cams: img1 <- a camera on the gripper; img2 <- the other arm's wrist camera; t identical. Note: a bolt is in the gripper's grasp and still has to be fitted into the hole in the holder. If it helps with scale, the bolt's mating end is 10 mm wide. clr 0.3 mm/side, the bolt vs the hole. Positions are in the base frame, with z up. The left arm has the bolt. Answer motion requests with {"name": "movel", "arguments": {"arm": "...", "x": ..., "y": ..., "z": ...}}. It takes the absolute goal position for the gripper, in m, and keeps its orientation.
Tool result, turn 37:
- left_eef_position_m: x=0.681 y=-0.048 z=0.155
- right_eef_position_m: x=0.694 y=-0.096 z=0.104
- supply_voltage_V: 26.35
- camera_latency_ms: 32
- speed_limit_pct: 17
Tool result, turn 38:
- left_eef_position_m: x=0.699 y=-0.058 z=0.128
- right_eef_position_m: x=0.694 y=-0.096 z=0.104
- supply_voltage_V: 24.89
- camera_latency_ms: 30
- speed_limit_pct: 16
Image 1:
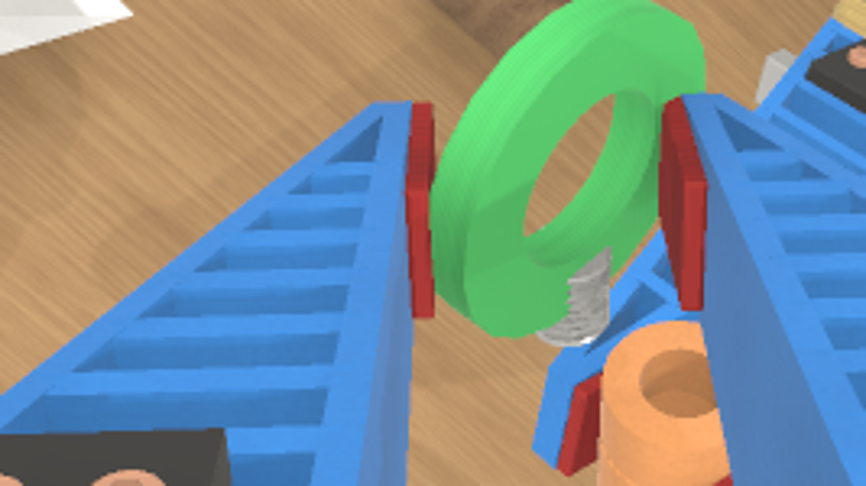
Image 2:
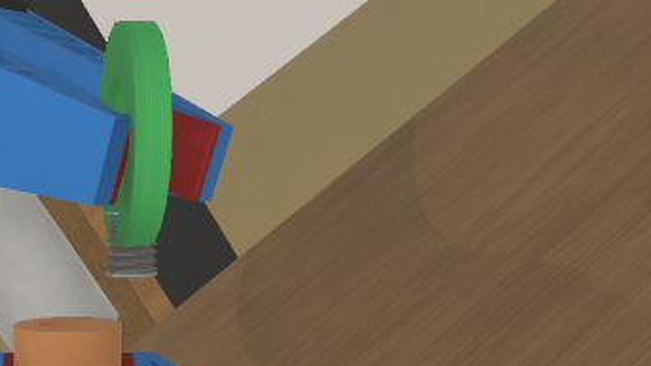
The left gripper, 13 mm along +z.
{"name": "movel", "arguments": {"arm": "left", "x": 0.699, "y": -0.058, "z": 0.141}}
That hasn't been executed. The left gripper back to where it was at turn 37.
{"name": "movel", "arguments": {"arm": "left", "x": 0.681, "y": -0.048, "z": 0.155}}
